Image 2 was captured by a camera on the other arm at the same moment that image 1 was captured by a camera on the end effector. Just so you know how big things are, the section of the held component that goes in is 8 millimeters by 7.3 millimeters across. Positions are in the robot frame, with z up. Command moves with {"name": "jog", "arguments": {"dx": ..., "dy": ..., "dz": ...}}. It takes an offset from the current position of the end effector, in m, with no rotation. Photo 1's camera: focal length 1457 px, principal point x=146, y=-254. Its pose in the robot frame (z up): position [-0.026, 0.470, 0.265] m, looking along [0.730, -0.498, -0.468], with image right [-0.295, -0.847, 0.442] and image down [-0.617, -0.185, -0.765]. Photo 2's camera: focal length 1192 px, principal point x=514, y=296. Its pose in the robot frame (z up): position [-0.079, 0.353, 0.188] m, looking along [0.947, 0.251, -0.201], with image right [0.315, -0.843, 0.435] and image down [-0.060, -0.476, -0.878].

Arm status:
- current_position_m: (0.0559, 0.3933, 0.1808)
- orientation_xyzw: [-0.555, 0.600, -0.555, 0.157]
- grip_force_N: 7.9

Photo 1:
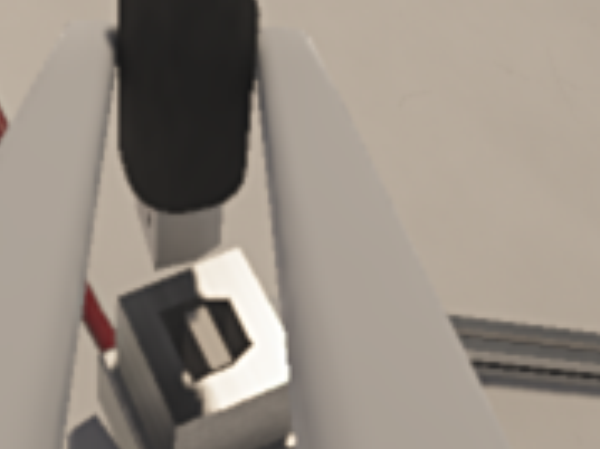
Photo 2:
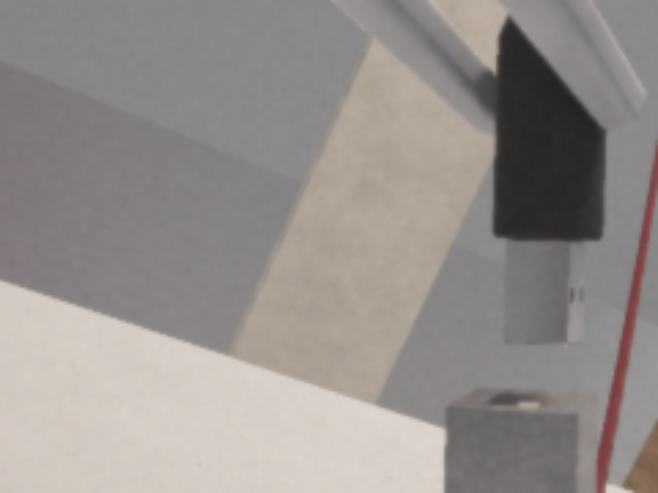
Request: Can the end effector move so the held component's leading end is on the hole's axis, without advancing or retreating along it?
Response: {"name": "jog", "arguments": {"dx": -0.0088, "dy": -0.0005, "dz": 0.0002}}
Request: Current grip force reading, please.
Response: 7.9 N
